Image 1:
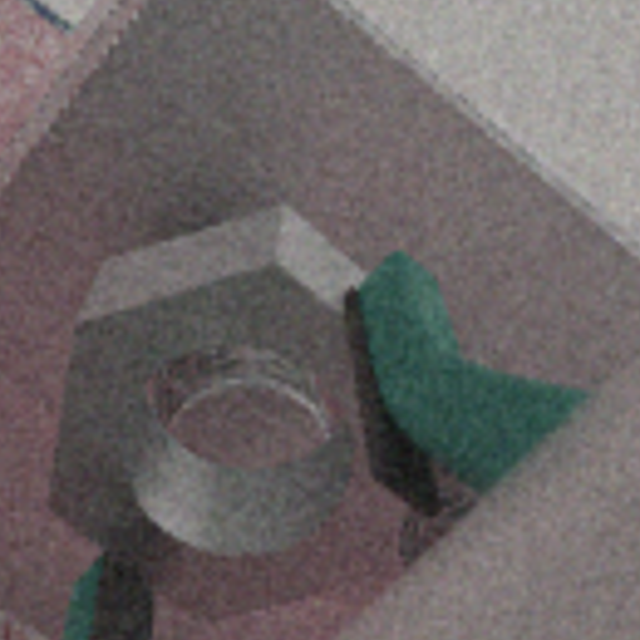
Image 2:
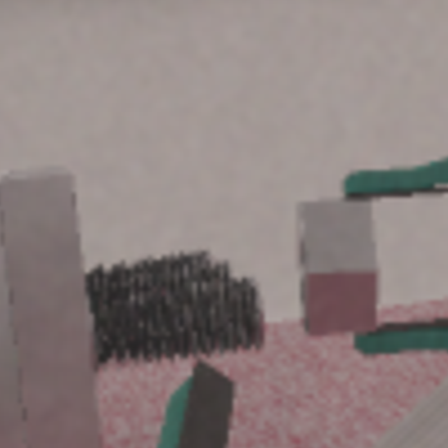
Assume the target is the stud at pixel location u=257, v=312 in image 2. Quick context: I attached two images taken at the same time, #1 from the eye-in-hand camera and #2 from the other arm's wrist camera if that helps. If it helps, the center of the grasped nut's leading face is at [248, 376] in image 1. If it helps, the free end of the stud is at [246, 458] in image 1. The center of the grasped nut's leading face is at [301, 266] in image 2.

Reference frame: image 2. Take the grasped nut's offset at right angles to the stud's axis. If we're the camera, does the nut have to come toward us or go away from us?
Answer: away from us
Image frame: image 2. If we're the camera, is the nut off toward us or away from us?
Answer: toward us
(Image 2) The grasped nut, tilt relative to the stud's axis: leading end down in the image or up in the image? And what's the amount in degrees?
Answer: up, 5°
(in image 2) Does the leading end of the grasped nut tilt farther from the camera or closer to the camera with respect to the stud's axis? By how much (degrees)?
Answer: farther, 9°
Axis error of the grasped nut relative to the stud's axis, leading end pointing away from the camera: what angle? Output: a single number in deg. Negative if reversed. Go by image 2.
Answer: +9
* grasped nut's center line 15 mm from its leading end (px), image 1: [238, 443]
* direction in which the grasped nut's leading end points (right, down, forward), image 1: [0.06, -0.38, 0.92]
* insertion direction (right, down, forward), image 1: [-0.10, -0.43, 0.90]
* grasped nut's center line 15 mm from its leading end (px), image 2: [361, 263]
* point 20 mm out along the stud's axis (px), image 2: [332, 301]
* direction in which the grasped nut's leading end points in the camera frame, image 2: [-1.00, 0.05, -0.09]
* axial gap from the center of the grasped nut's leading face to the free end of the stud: 10.6 mm
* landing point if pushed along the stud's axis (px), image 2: [260, 272]
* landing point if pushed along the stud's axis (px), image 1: [238, 331]
